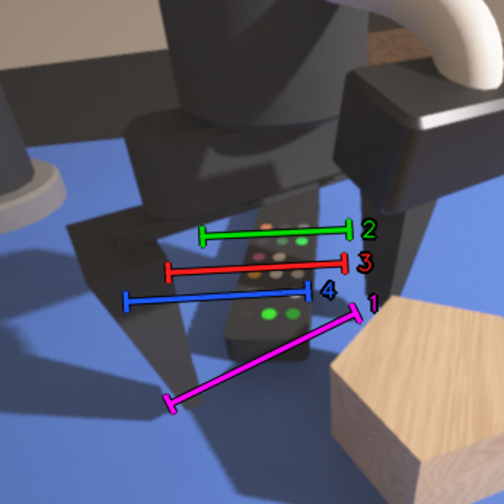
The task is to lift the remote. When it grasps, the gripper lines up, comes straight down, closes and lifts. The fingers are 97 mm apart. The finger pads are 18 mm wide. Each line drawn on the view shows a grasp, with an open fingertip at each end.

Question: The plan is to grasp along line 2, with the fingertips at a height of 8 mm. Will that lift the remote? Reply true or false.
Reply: true
